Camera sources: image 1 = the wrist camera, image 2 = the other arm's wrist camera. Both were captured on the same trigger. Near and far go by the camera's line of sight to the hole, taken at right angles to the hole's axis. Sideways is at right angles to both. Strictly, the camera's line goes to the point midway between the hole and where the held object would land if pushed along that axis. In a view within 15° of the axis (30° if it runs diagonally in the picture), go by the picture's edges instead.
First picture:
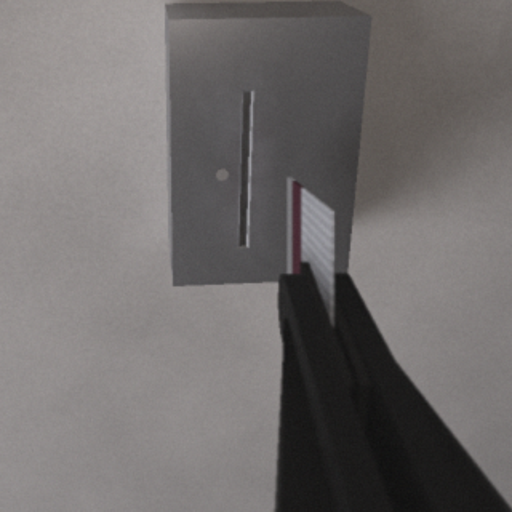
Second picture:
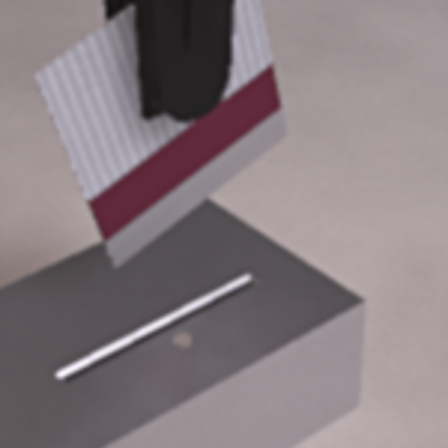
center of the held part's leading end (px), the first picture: (289, 261)
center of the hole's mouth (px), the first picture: (245, 173)
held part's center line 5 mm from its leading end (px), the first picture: (295, 271)
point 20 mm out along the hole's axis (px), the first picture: (269, 233)
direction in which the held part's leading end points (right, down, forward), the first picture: [-0.02, -0.09, 1.00]
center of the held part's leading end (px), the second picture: (202, 198)
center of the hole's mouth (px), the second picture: (162, 326)
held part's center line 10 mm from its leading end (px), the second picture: (181, 129)
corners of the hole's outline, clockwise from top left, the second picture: (59, 374), (249, 276), (256, 281), (66, 380)
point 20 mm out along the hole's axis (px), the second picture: (147, 166)
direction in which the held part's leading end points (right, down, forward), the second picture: [0.18, 0.51, 0.84]
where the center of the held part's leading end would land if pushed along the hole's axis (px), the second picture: (206, 266)
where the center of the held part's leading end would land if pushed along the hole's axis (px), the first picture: (276, 232)
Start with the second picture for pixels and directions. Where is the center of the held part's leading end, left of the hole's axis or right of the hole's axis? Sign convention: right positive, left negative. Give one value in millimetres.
6
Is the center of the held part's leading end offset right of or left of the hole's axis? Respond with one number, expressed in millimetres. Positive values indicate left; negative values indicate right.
-6
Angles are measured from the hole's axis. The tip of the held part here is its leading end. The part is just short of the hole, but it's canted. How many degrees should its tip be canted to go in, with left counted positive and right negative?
+11°
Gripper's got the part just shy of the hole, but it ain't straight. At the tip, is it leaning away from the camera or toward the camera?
Away
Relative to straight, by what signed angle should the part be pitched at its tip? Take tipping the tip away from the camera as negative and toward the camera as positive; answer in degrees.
+11°
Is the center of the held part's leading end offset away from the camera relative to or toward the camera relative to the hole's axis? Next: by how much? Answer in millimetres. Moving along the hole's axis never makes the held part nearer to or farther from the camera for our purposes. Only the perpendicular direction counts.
11 mm away
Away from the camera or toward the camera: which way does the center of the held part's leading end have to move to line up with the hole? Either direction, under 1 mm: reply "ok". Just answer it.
toward
